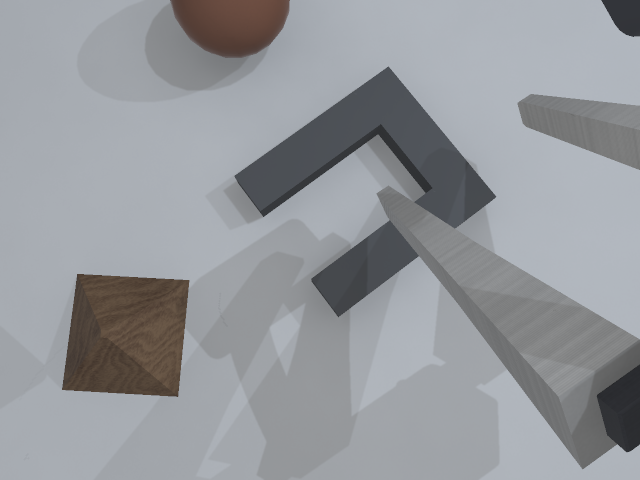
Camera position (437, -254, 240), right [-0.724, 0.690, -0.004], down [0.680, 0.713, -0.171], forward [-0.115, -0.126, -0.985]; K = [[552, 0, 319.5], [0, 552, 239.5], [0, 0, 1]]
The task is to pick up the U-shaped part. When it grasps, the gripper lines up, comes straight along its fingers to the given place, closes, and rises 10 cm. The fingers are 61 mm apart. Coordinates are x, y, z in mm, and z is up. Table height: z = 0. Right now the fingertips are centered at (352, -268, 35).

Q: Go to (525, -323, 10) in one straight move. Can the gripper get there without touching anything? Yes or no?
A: No
